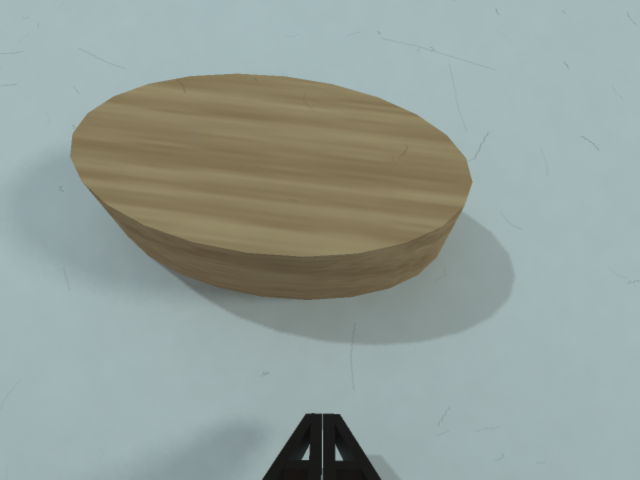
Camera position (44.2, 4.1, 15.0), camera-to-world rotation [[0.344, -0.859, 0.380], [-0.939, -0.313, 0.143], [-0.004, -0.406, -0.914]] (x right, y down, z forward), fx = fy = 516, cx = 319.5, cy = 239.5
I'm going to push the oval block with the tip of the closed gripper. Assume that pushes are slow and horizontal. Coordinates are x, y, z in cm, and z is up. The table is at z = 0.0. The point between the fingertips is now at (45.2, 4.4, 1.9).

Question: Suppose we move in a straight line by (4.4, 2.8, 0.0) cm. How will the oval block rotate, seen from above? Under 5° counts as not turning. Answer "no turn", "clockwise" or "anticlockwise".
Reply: no turn

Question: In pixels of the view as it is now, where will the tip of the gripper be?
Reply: (282, 230)

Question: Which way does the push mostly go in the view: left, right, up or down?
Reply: up
